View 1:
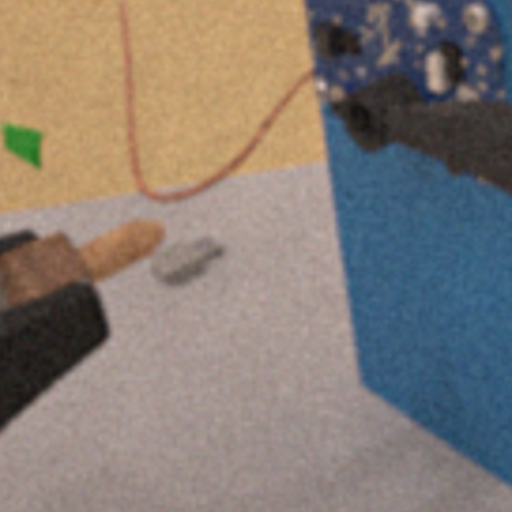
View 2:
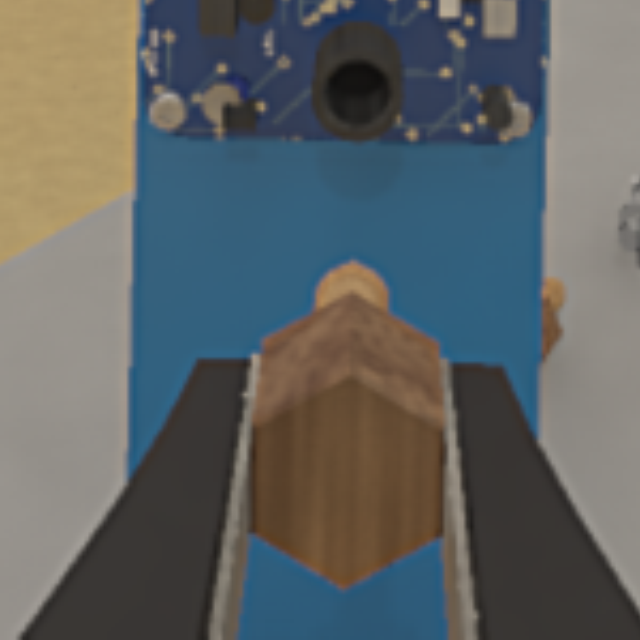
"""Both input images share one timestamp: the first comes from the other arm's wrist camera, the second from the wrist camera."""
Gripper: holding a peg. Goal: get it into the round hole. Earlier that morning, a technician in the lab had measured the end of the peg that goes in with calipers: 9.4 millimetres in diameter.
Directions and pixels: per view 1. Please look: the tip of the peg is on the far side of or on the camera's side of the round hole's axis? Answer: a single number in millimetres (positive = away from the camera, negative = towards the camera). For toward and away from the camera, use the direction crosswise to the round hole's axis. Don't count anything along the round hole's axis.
0.0
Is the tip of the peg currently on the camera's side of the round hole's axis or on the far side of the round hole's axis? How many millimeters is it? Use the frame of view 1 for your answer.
0.0 mm
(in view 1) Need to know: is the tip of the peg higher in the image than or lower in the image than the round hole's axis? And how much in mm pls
0.0 mm
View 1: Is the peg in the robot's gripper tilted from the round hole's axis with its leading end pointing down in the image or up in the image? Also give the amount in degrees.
0.0°
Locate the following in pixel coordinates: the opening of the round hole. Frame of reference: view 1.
(360, 123)
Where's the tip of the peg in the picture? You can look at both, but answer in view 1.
(161, 227)
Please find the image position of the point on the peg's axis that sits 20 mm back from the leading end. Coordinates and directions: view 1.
(89, 264)
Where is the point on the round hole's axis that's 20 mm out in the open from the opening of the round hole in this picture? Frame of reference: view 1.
(301, 155)
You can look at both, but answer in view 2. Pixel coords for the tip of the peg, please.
(352, 278)
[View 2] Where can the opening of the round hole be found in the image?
(357, 95)
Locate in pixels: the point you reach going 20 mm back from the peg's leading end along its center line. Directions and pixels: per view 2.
(350, 370)
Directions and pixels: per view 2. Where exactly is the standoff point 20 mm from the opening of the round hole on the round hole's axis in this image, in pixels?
(356, 142)
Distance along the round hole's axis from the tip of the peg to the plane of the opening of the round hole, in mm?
62.2 mm
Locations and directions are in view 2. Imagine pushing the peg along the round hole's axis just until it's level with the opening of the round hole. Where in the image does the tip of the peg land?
(357, 95)
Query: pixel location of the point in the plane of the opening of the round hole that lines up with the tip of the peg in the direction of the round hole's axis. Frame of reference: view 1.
(360, 123)
